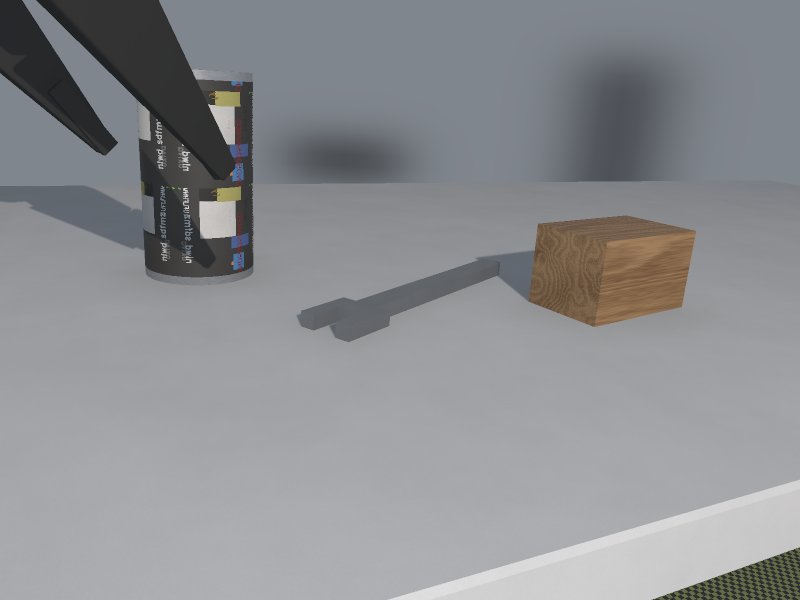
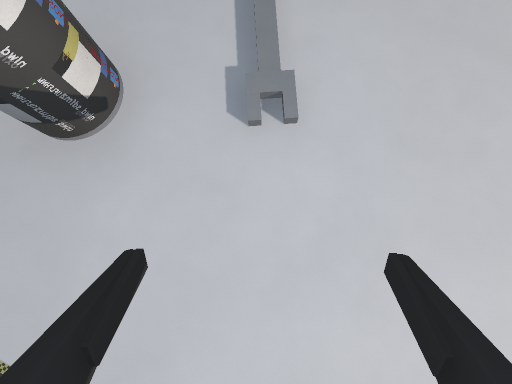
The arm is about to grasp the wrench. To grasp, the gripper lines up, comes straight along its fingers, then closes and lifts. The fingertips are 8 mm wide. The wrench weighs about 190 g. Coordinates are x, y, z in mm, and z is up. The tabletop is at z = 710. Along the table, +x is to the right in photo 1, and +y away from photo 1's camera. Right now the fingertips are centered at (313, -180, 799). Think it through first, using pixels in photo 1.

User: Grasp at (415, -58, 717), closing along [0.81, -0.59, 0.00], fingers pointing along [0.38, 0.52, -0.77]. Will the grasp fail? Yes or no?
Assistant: Open fingertips: (363, 277) and (466, 304)
Their height above the table: 7 mm
Way in: clear.
The fingers overlap it by 5 mm from their tips.
Width at the pads: 13 mm
Once gripped, the pads press on it head-on.
Weight: about 190 g
Center of mass: (414, 294)
The pads can hold that.
Answer: No
